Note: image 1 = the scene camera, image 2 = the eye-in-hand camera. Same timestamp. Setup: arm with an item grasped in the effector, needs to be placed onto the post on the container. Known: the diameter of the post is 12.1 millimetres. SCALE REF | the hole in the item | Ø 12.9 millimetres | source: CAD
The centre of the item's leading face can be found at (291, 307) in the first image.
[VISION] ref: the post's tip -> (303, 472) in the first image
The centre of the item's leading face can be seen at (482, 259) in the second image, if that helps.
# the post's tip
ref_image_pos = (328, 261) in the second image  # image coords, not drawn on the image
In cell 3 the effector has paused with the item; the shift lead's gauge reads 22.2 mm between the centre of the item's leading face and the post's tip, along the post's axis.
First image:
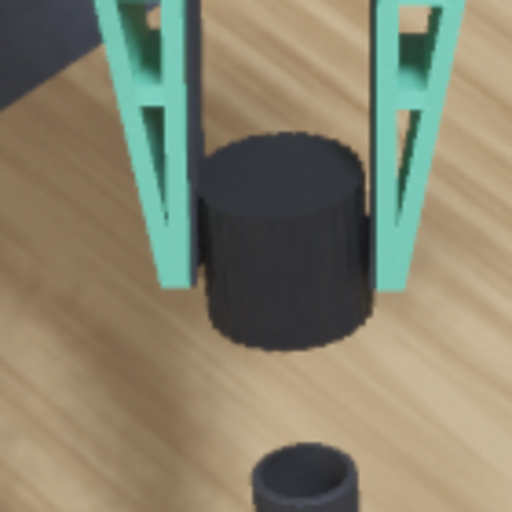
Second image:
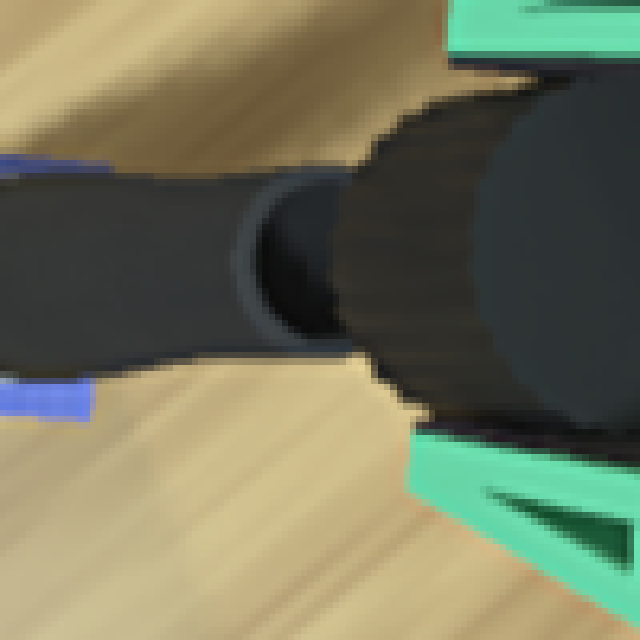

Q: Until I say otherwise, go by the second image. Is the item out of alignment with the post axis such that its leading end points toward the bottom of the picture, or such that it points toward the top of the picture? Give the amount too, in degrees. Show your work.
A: Leading end at (482, 259)
10 mm back along its center line: (570, 254)
If it were straight, that would be at (567, 254)
The difference has a component of 0.1 px toward the top of the picture
At about 19.53 px/mm, that's 0.1 / 19.53 = 0.0 mm
Its tail end leans asin(0.0 / 10) = 0° that way
Final answer: 0°

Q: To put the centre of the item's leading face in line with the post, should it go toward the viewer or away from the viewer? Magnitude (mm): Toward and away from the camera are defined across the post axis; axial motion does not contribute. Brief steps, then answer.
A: The second image: leading end at (482, 259), post at (328, 261)
The first image: leading end at (291, 307), post at (303, 472)
Let g be the gap along the axis, d the offset away from the second image's camera, and s the offset downward in the second image
s ≈ 0.3 mm
In the second image it looks 8.3 mm out along the axis: 0.4 g + 0.92 d = 8.3
In the first image it looks 17.8 mm out along the axis: 0.82 g + 0.58 d + 0.03 s = 17.8
Solving: g = 22.1 mm, d = -0.6 mm
Final answer: away, 0.6 mm
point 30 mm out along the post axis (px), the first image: (282, 241)
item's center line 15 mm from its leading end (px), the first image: (279, 185)
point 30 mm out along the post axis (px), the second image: (558, 249)
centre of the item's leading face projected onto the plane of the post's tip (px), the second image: (319, 267)
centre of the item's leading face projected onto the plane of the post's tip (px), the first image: (307, 475)
